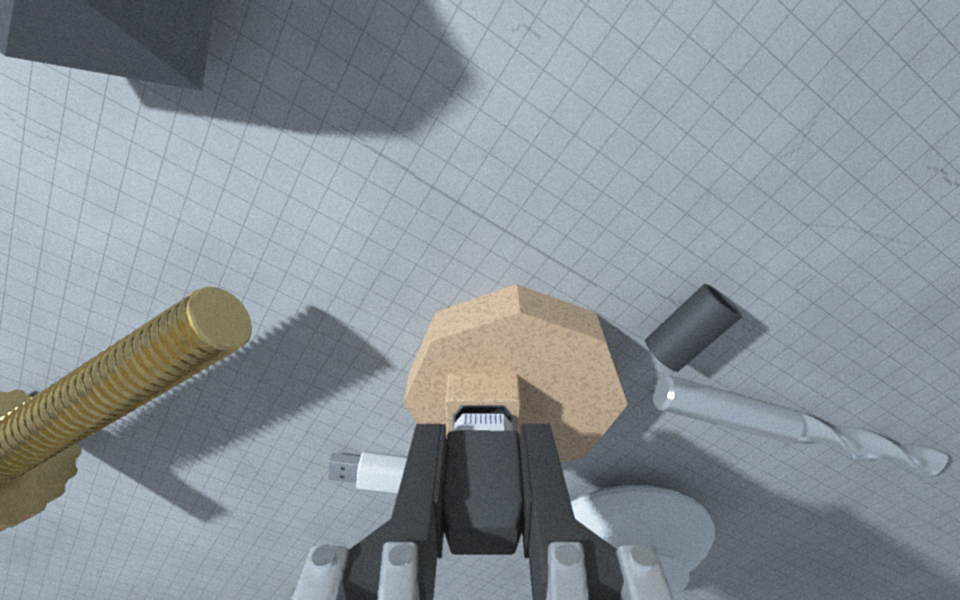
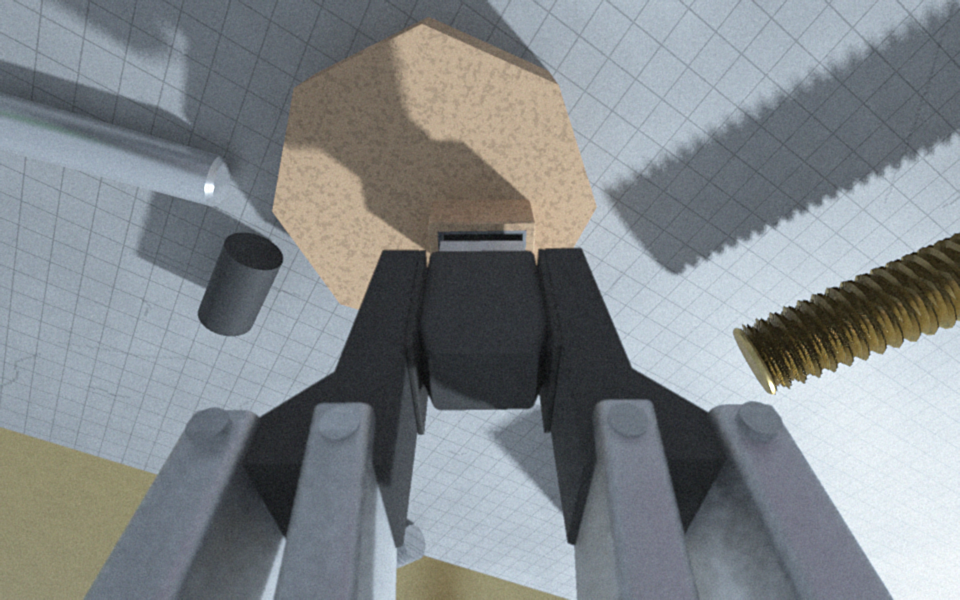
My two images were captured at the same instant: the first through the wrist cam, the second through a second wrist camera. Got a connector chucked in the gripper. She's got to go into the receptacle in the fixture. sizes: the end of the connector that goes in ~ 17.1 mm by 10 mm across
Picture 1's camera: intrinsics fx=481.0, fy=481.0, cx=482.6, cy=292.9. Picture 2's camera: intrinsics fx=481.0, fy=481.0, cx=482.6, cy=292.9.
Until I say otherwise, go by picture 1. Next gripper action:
It's lined up and straight, so guide it straight in.
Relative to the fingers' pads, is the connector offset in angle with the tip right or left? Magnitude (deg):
right, 0.1°
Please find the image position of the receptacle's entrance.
(483, 418)
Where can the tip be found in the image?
(483, 425)
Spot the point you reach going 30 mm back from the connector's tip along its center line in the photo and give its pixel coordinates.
(483, 517)
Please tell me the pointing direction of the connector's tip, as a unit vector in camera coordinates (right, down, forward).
[0.00, -0.54, 0.84]
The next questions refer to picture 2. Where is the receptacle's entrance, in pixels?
(482, 255)
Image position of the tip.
(482, 261)
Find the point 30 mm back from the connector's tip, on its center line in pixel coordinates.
(483, 355)
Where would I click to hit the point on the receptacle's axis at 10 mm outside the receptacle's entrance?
(482, 279)
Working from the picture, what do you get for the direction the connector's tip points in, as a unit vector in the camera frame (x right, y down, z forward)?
[-0.01, -0.56, 0.83]
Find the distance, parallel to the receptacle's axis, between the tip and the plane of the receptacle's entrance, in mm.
2.6 mm
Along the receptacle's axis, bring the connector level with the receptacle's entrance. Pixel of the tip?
(481, 255)
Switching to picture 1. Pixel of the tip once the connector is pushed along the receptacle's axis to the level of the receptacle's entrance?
(483, 418)
